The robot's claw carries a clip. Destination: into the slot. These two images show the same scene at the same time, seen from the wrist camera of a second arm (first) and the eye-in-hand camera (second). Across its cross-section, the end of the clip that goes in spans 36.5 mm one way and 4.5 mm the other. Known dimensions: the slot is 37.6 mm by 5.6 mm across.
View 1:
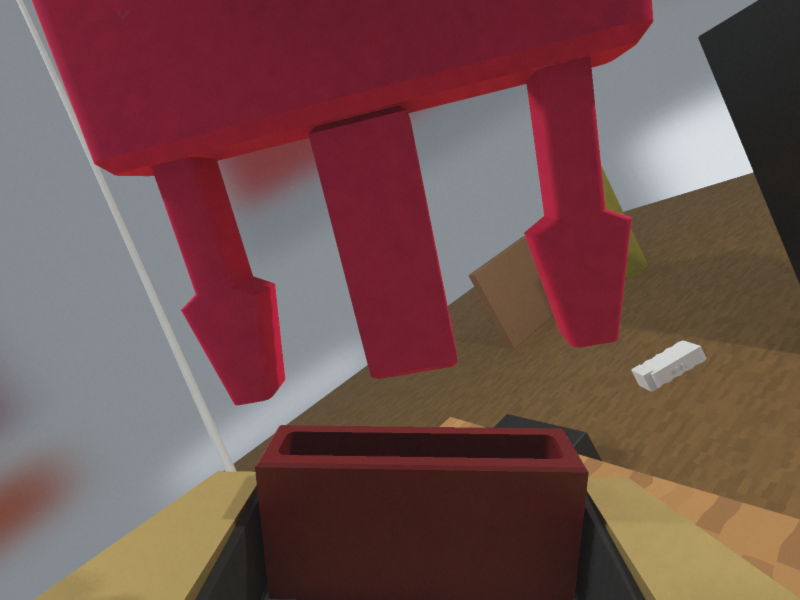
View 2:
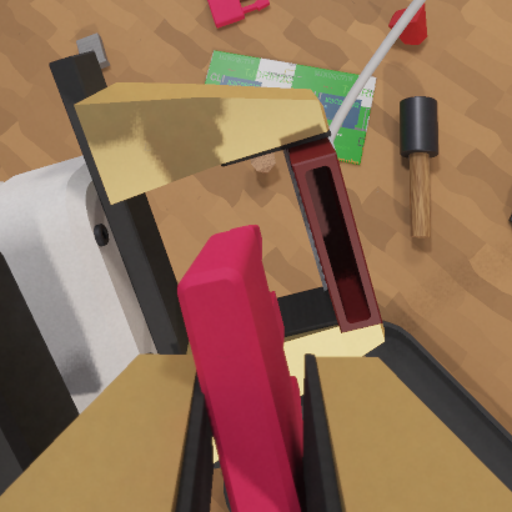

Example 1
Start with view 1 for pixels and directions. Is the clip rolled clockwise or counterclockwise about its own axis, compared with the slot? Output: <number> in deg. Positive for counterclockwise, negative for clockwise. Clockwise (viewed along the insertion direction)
-2

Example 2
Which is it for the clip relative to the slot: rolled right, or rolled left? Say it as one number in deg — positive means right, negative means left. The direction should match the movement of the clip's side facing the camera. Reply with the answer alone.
-2

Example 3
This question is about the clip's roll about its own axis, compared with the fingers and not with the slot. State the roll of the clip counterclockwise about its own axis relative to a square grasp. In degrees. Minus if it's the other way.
13

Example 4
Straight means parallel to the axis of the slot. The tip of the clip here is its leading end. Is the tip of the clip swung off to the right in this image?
Yes.

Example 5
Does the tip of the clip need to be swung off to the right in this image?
No.

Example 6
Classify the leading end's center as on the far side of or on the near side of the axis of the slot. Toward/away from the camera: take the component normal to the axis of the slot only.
near side

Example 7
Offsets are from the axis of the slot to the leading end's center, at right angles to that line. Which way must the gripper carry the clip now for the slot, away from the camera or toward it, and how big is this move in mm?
Away from the camera, 16.4 mm.

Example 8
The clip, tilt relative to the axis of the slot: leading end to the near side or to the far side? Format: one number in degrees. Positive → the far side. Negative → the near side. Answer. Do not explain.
0

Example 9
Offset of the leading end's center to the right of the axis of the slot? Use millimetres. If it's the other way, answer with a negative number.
-0.3

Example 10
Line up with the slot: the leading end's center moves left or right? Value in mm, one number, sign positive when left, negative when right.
-0.3
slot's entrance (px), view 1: [419, 444]
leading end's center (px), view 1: [416, 364]
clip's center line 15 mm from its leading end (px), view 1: [377, 192]
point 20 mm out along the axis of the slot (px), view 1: [419, 302]
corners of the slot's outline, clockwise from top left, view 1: [288, 431], [553, 434], [566, 459], [275, 454]
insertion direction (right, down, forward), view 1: [0.01, 0.97, 0.25]
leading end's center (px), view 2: [268, 311]
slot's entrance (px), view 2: [338, 247]
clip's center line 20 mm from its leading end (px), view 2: [262, 359]
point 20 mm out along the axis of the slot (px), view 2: [355, 294]
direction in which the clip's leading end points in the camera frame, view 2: [0.12, -0.04, 0.99]
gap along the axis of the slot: 18.7 mm
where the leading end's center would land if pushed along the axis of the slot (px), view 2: [266, 264]
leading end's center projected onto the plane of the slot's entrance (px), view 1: [416, 540]
